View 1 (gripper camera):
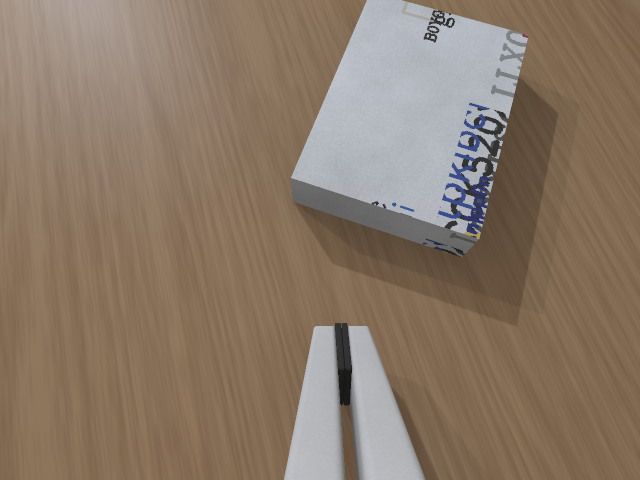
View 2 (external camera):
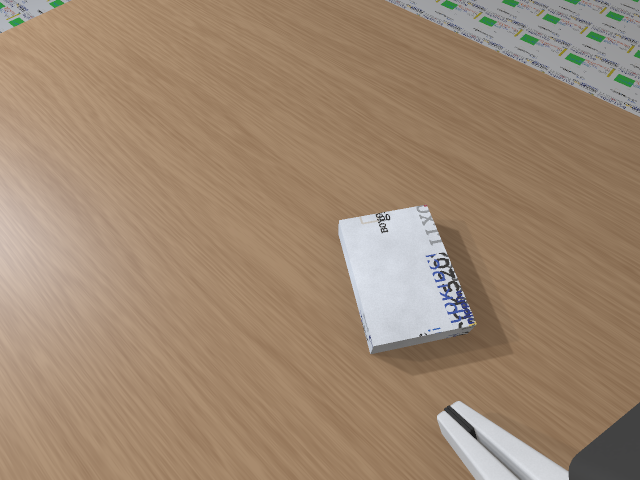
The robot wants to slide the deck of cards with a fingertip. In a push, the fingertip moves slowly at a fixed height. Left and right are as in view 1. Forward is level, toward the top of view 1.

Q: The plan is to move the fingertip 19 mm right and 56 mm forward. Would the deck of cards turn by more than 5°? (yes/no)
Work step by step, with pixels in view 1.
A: The push goes from (340, 340) to (388, 189).
In view 1, it goes mostly up.
The center of mass is at (413, 116).
The push's line passes through the center of mass.
Pushing up, through the center of mass, slides it with almost no turn.
Answer: no
